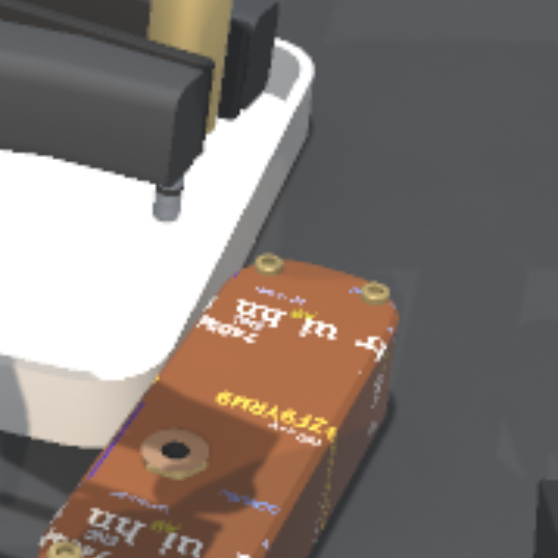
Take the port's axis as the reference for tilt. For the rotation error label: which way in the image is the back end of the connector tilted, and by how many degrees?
Right, 4°

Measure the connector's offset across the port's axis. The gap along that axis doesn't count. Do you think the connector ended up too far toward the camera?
Yes

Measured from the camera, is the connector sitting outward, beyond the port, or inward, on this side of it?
Inward

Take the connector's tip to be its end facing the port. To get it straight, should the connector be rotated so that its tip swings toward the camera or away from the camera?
Away from the camera

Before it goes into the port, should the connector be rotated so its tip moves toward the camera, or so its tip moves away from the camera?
It should be rotated so its tip moves away from the camera.

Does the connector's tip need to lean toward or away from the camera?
It needs to lean away from the camera.

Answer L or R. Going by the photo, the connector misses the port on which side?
L

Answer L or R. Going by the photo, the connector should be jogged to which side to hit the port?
R
